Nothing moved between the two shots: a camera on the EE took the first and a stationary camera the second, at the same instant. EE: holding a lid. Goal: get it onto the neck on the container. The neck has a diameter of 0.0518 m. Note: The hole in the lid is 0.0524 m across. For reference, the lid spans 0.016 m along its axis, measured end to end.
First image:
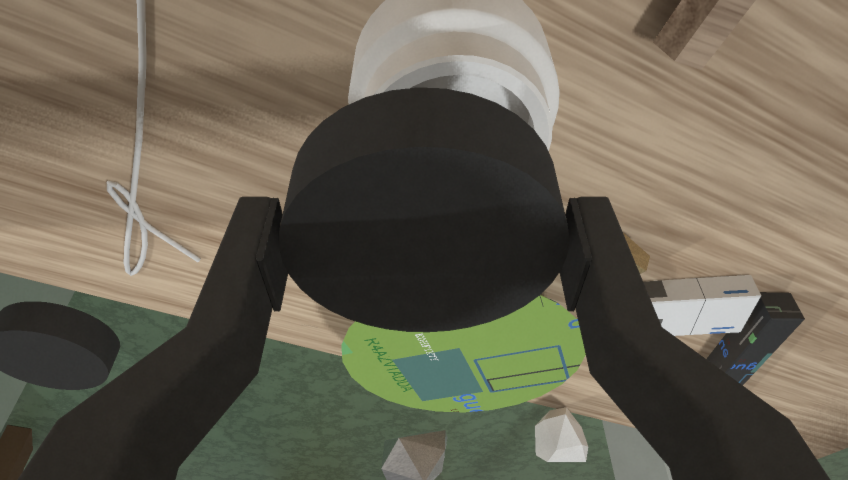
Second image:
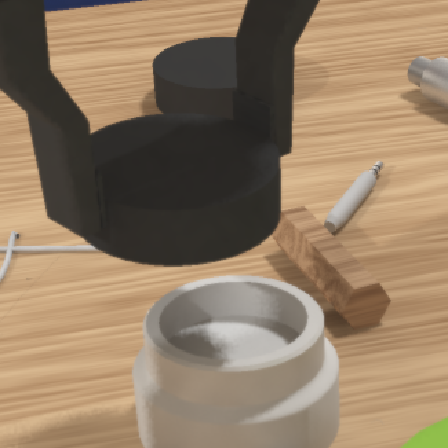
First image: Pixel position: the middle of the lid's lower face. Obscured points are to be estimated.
[423, 198]
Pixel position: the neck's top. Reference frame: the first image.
[455, 145]
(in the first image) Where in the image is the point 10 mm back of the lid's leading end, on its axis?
[423, 233]
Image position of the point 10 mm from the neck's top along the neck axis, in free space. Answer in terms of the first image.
[456, 169]
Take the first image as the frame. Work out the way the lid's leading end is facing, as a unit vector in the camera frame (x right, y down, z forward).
[0.00, -0.76, 0.65]
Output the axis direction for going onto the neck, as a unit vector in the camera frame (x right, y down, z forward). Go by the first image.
[0.00, -0.74, 0.67]
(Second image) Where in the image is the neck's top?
[233, 318]
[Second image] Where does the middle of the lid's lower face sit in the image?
[178, 214]
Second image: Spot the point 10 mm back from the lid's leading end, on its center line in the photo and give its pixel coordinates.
[176, 180]
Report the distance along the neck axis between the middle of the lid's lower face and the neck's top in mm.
32.1 mm
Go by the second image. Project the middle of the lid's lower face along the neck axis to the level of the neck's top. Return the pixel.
[186, 315]
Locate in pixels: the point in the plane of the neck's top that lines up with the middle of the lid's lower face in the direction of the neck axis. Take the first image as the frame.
[423, 111]
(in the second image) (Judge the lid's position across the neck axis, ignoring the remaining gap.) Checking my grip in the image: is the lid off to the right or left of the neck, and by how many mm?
Left, 13.3 mm
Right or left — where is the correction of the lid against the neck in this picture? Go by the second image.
Right
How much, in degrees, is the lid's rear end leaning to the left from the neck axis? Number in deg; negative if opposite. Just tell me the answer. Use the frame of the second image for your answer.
-1
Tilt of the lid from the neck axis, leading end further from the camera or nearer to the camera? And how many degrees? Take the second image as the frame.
further, 1°
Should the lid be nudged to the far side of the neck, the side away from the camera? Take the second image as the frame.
No
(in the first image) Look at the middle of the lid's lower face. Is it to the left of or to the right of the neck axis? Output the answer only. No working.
left
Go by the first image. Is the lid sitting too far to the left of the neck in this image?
Yes
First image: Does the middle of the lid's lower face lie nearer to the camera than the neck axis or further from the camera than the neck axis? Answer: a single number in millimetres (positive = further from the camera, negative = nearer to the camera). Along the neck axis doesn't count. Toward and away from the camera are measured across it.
-11.3
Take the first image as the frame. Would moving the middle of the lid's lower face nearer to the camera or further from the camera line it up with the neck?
further
